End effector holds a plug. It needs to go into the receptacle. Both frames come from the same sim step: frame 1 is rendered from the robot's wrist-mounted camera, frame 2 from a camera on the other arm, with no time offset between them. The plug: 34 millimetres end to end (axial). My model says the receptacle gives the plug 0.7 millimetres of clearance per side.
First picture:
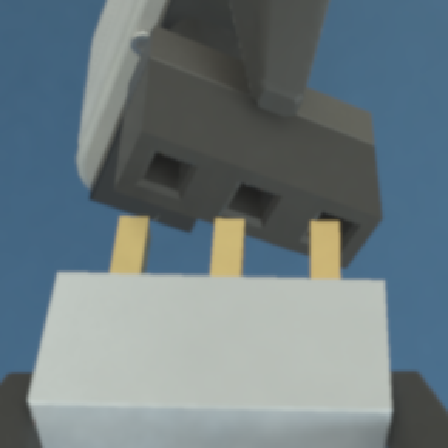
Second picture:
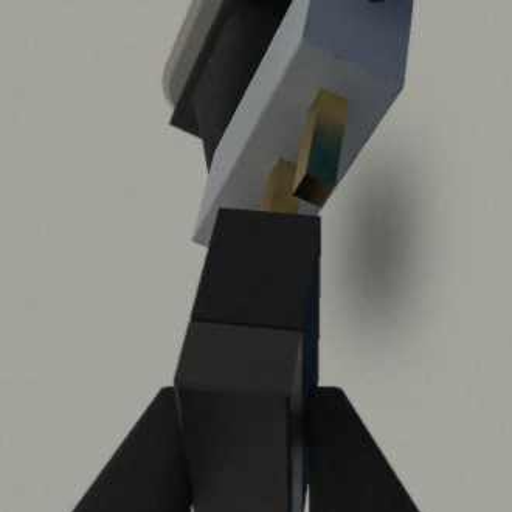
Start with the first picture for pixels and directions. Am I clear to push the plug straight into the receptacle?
Not yet. Tilt the plug's rear end 2° right, pivoting on its leading end. Roll it 25° clockwise, as seen from its rear end. Move the plug 2.6 mm right and 2.7 mm away from the camera. Then slide it straight in.

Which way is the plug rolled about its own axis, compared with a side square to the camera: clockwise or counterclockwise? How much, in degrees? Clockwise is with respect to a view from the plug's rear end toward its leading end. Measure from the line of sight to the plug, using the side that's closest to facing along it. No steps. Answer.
Counterclockwise, 5°
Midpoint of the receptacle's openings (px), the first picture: (250, 205)
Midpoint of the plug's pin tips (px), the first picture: (230, 229)
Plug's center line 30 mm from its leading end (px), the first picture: (214, 415)
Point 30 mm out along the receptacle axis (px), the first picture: (249, 378)
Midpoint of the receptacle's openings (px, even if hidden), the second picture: (273, 325)
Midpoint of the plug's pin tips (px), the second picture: (270, 256)
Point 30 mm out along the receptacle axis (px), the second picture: (305, 161)
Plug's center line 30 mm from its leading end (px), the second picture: (302, 96)
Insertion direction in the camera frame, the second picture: [-0.13, 0.79, -0.61]
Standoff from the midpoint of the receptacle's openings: 7.8 mm
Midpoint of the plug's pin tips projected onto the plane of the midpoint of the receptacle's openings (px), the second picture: (260, 304)
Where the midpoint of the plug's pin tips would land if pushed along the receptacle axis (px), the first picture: (231, 189)

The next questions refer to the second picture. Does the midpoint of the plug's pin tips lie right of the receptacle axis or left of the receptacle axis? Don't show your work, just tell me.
Left

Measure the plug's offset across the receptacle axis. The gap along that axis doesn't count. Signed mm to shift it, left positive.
-2.0 mm
